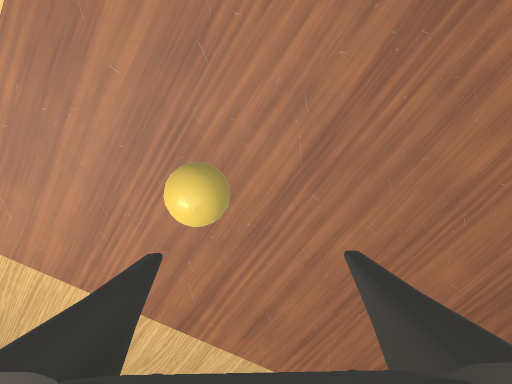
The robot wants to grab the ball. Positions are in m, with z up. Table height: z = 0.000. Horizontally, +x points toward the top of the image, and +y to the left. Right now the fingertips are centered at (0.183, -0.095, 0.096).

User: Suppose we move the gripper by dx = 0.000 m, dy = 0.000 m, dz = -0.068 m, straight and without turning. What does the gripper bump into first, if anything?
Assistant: The ball

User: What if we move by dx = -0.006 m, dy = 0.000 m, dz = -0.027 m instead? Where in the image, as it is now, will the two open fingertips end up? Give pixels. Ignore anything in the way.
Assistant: (179, 232) and (326, 230)

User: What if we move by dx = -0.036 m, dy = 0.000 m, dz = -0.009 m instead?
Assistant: (177, 303) and (329, 301)

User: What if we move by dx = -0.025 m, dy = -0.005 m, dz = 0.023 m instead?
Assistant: (165, 348) and (366, 344)

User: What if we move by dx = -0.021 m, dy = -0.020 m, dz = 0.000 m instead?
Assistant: (212, 293) and (380, 290)

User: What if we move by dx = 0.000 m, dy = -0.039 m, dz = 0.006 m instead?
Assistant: (254, 264) and (443, 261)

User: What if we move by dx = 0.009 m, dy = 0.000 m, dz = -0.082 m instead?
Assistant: (196, 171) and (308, 170)

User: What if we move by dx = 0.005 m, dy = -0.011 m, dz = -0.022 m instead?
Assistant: (197, 219) and (354, 217)

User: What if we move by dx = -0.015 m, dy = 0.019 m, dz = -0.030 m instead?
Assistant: (148, 245) and (289, 243)
